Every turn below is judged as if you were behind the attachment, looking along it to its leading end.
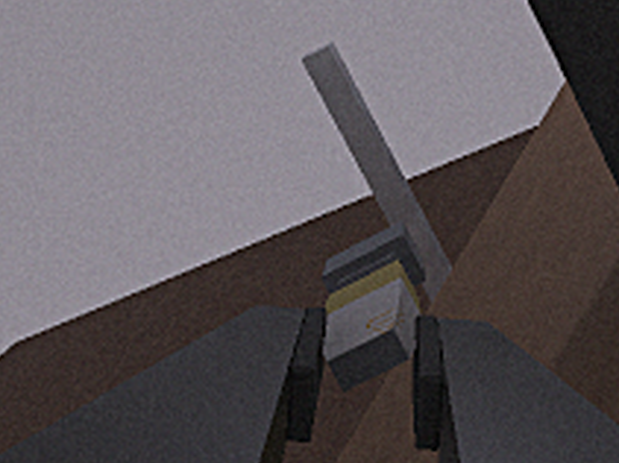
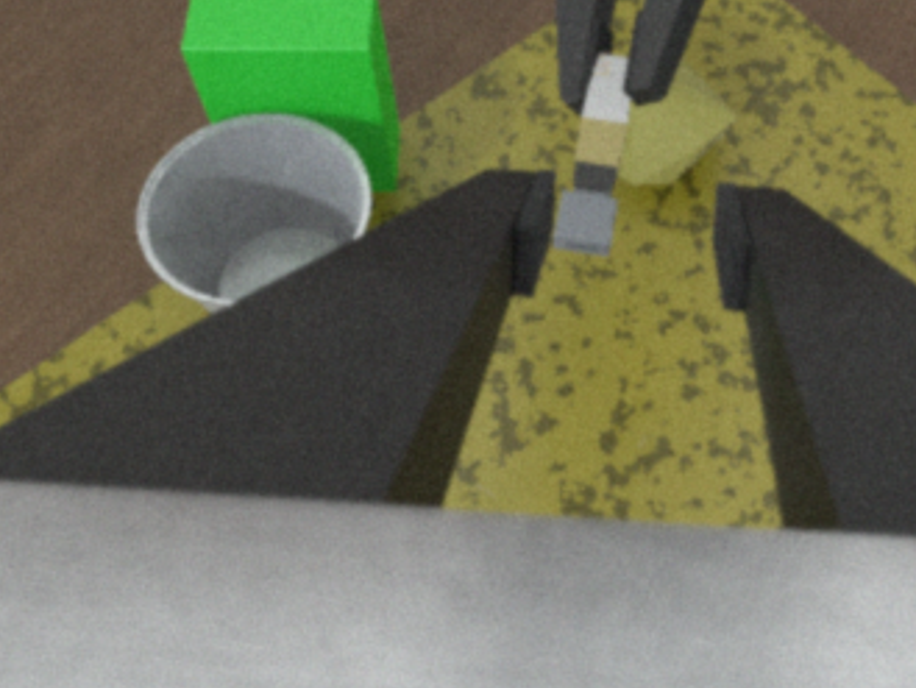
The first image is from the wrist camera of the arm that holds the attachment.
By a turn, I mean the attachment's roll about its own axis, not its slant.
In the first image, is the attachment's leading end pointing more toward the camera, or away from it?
away

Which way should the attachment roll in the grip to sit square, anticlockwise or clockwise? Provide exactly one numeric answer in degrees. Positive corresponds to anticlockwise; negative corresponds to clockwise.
-31.7

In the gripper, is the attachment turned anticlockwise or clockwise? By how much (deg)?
31.7° anticlockwise
